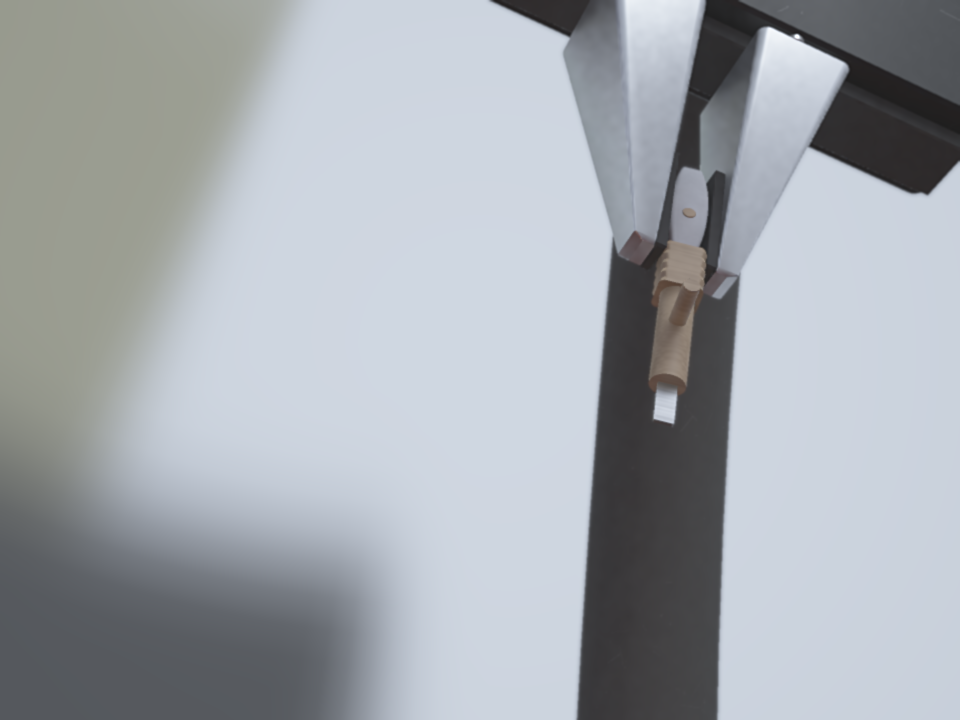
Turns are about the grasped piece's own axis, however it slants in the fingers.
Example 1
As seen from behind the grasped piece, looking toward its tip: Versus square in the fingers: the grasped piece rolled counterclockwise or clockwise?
clockwise
